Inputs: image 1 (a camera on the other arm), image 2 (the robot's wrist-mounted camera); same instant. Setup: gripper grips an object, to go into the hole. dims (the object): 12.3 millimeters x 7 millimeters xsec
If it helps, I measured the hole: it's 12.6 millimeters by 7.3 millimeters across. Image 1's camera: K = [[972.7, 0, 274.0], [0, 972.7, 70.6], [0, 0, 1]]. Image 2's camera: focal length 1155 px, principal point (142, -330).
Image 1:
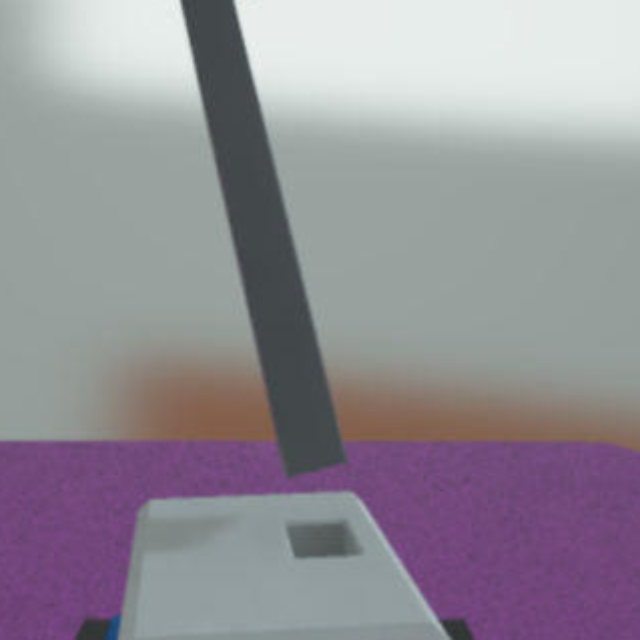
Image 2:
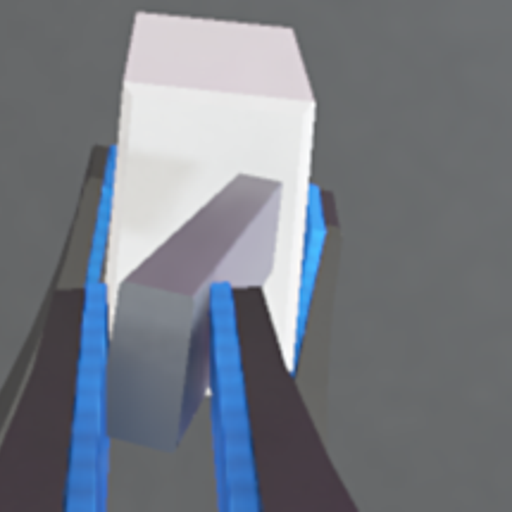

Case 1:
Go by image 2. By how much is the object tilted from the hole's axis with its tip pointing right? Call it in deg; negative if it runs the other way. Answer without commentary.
8
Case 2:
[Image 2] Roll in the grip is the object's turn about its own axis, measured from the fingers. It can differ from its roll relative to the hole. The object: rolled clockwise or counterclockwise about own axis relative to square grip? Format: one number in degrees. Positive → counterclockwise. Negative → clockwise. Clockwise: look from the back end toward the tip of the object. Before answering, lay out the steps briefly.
Across its tip, its midline runs from (232, 215) to (278, 225)
Square in the fingers, that would run from (232, 220) to (278, 221)
So it's rolled about 10° clockwise
Answer: -10
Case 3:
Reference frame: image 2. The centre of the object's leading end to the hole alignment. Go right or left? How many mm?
left, 0.9 mm
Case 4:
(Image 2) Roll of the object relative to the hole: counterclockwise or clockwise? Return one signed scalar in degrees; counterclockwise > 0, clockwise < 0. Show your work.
Across its tip, its midline runs from (232, 215) to (278, 225)
Matched to the hole, that would run from (232, 216) to (278, 224)
So it's rolled about 2° clockwise
Answer: -2
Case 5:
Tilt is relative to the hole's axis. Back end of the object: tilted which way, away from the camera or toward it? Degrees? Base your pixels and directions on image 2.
Toward the camera, 16°
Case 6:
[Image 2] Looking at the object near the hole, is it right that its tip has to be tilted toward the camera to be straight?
Yes
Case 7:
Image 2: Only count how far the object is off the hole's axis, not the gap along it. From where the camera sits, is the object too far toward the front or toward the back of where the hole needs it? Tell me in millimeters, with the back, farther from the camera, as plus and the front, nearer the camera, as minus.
-4.2 mm
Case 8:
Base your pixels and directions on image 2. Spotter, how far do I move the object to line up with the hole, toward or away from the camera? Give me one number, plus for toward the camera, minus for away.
-4.2 mm
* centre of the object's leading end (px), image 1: (314, 469)
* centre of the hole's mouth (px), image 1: (320, 537)
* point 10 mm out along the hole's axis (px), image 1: (319, 446)
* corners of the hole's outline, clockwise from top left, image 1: (283, 522), (343, 519), (362, 554), (295, 557)
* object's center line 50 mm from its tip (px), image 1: (226, 90)
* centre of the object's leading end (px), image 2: (255, 220)
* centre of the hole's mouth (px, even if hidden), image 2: (250, 230)
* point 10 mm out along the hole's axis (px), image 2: (254, 260)
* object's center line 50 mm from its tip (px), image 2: (198, 296)
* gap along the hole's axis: 6.4 mm
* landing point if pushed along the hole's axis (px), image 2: (253, 202)
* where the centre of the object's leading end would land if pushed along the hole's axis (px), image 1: (316, 526)
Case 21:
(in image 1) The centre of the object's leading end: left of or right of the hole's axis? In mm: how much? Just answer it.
left, 0.5 mm
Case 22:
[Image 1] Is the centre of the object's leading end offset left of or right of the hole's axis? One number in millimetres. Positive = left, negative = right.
0.5
